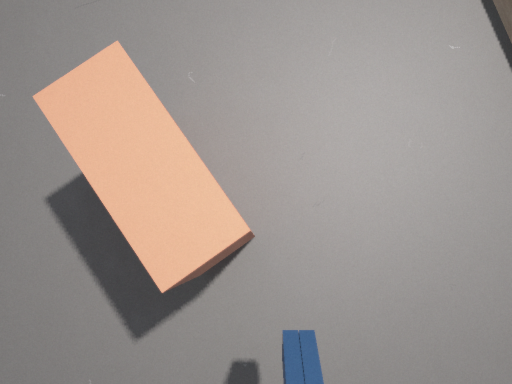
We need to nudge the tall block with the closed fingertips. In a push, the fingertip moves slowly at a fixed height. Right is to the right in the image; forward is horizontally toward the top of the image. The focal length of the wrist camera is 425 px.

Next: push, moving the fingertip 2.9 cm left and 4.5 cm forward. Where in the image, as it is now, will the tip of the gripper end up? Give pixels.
(199, 189)

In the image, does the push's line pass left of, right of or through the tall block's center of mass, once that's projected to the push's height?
Right of it

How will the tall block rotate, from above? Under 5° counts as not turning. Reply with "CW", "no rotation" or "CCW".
CCW
